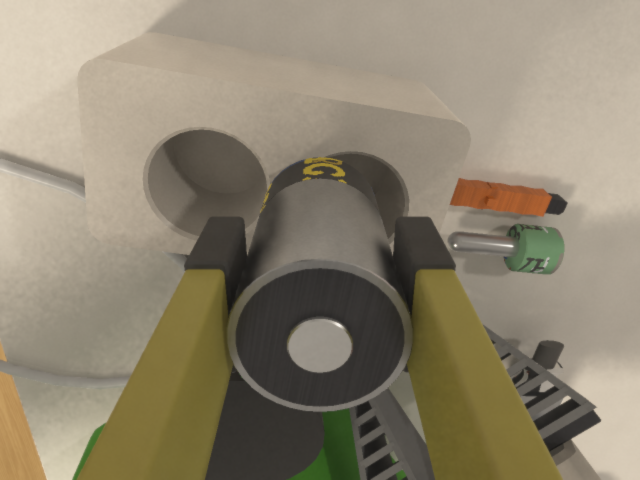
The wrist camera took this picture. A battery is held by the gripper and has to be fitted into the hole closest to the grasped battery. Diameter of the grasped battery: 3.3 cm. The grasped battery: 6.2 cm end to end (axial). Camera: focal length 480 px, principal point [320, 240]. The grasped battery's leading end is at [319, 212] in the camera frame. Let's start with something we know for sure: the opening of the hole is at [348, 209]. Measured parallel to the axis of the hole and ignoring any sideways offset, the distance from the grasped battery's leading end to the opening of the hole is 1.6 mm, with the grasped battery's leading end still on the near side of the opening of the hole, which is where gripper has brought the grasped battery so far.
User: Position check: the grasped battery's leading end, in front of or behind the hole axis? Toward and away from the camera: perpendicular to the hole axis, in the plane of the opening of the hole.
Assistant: in front

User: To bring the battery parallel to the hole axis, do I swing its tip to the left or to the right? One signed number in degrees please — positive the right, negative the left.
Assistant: -1

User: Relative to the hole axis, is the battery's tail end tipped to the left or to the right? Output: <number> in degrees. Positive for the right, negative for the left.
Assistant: -1

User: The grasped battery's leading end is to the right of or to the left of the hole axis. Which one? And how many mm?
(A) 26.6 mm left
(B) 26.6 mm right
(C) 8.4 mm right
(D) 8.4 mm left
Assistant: D

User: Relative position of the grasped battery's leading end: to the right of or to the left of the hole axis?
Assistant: left

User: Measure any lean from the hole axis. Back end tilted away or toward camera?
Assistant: toward

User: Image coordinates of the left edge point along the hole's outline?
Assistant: [292, 217]

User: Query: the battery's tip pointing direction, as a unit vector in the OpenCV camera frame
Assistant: [0.00, -0.43, 0.90]

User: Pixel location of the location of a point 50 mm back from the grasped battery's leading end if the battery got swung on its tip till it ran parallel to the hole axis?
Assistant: [328, 326]

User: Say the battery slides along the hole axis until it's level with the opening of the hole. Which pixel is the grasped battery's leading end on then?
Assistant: [319, 209]
